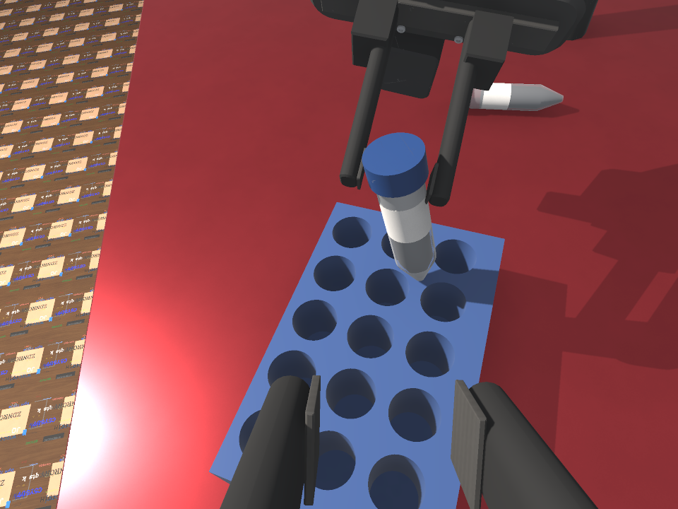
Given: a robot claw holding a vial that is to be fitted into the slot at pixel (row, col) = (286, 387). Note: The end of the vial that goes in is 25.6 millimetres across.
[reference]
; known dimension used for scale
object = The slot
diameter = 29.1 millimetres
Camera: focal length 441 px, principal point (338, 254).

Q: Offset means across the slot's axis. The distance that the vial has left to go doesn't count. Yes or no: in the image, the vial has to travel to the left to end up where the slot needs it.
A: Yes
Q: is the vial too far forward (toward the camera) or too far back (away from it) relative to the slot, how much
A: too far back, 8.4 mm
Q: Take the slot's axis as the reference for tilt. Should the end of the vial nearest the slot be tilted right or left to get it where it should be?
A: left
